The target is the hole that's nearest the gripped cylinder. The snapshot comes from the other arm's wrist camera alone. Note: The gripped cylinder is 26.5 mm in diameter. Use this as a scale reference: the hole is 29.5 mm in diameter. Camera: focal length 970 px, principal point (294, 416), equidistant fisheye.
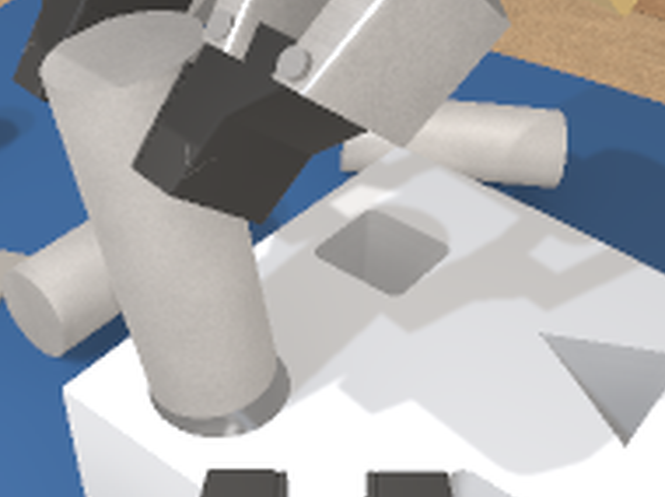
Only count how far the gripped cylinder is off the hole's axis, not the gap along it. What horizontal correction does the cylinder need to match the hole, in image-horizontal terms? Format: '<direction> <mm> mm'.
right 1.3 mm

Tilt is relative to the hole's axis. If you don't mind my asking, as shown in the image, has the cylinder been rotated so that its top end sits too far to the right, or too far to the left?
Its top end sits 9.9° too far to the left.

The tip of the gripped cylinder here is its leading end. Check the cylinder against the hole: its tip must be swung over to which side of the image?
Left

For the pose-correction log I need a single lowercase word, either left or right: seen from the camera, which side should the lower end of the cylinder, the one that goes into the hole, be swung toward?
left
